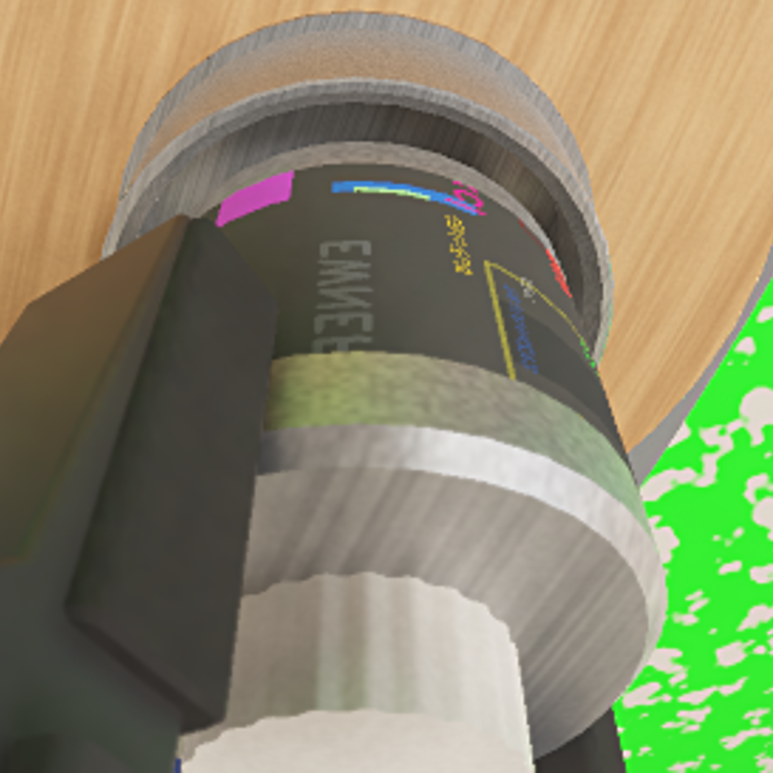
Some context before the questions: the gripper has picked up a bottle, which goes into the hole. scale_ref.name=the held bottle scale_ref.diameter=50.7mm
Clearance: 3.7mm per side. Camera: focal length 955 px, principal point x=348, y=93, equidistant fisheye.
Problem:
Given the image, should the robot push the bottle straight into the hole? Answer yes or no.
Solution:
Yes. It's lined up and straight, so guide it straight in.
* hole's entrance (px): x=355, y=327
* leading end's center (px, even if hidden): x=359, y=325
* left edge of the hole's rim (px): x=125, y=323
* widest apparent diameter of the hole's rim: 462 px
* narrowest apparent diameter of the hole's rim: 384 px
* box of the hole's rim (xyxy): [125, 109, 586, 495]
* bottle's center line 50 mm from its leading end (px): x=357, y=663
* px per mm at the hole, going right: 8.1
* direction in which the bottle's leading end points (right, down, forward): [0.01, -0.35, 0.94]
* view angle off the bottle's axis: 34 degrees
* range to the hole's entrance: 11.9 cm
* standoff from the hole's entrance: 1.3 mm
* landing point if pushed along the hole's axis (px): x=359, y=319
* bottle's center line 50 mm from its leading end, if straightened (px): x=359, y=661
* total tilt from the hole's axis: 0 degrees
